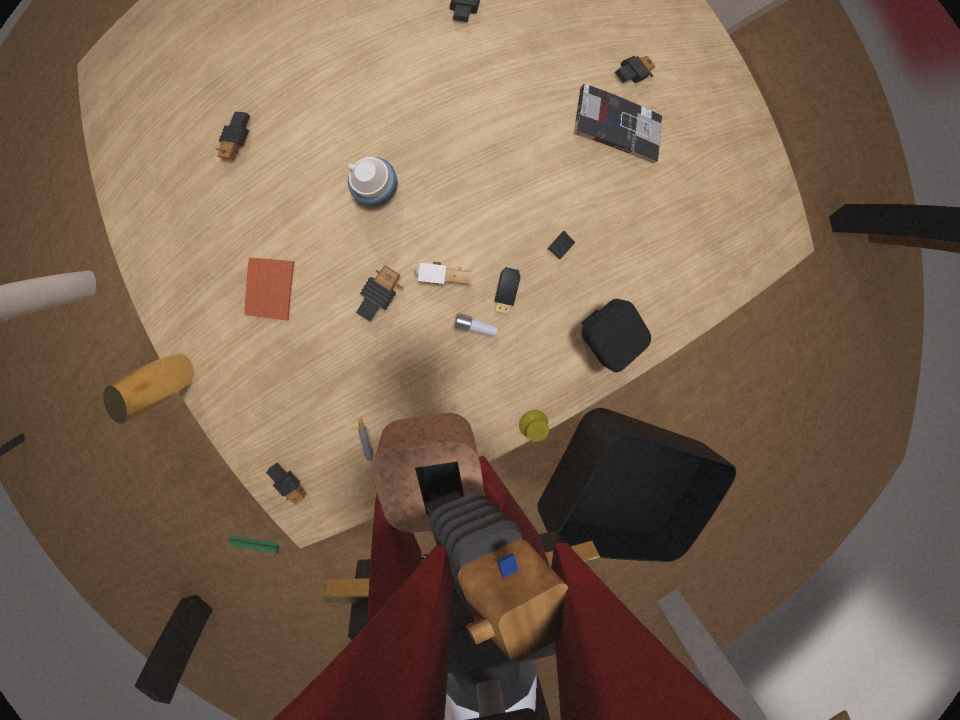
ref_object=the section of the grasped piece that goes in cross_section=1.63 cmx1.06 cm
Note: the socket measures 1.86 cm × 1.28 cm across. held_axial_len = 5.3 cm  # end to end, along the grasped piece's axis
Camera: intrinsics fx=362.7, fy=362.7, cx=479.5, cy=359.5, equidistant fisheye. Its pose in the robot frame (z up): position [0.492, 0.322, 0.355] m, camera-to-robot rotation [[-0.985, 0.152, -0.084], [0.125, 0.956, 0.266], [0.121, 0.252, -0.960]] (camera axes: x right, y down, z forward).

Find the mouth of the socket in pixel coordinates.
(441, 489)

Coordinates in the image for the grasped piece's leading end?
(447, 518)

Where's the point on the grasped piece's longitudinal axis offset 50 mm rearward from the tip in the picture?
(532, 617)

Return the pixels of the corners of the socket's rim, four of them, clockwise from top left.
(414, 467), (457, 461), (466, 509), (427, 515)

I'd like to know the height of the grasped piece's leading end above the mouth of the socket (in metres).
0.0027 m

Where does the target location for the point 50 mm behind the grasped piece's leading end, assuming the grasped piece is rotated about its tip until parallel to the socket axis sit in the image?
(460, 658)

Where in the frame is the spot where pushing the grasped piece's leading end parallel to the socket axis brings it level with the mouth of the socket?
(446, 512)

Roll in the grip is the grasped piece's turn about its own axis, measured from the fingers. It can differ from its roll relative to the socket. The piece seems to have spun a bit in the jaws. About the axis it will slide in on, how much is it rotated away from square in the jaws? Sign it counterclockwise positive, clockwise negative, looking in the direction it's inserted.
11°

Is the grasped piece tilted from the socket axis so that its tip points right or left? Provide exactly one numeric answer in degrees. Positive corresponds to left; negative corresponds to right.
17

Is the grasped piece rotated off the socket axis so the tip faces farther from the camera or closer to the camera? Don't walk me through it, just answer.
farther

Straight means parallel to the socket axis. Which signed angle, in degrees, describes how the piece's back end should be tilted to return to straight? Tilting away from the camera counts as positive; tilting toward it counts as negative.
+11°

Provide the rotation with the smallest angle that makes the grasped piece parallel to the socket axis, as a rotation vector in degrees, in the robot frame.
[-8, 19, 0]

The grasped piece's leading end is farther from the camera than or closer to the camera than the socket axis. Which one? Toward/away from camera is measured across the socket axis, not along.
farther

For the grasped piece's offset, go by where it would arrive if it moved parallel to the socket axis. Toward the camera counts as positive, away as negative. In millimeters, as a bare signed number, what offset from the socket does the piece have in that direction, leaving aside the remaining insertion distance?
-9.2

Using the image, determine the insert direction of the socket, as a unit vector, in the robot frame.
[0.00, 0.00, -1.00]

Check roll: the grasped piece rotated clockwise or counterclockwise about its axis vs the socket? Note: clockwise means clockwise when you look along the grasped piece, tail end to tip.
counterclockwise

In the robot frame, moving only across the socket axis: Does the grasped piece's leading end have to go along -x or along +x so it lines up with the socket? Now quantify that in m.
0.0000 m
